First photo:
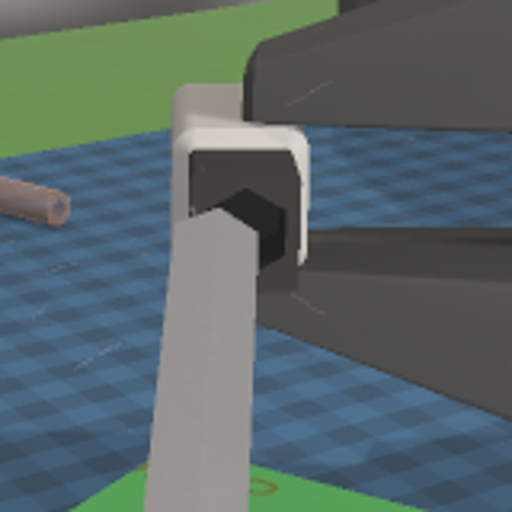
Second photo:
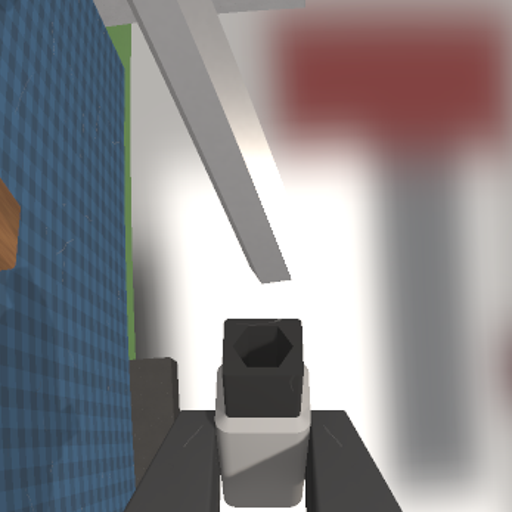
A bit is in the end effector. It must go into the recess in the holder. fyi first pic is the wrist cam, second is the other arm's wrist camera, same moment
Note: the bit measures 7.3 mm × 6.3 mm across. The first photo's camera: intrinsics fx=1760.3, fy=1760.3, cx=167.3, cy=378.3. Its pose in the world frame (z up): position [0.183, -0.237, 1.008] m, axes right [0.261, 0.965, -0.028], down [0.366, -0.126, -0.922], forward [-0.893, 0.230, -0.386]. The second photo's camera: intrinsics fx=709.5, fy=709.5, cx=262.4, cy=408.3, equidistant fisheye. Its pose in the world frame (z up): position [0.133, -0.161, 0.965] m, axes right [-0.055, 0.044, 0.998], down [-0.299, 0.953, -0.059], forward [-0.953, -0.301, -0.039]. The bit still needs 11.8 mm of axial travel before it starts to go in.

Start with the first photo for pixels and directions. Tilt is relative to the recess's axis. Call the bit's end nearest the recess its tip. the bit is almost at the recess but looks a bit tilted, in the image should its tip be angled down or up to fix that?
its tip should be angled down.
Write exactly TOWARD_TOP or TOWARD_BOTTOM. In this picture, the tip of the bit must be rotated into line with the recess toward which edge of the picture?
TOWARD_BOTTOM
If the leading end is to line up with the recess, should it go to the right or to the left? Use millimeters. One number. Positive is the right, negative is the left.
2.9
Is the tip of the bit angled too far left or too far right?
Too far right
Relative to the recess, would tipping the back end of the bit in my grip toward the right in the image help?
Yes
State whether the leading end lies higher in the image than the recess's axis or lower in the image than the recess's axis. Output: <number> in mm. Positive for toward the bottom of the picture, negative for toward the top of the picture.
-2.1
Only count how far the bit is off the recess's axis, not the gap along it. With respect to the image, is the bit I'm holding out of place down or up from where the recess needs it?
up
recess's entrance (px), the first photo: (245, 233)
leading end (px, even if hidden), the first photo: (214, 245)
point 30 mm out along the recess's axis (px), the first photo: (264, 344)
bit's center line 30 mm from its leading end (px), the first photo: (195, 501)
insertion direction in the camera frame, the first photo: [0.00, -0.33, 0.95]
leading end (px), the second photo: (280, 265)
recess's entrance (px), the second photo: (262, 346)
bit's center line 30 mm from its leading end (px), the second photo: (186, 39)
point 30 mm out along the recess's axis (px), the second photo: (262, 155)
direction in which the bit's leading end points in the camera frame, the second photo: [0.30, 0.56, 0.77]
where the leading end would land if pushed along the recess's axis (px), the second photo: (278, 328)
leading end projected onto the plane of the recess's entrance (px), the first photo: (210, 209)
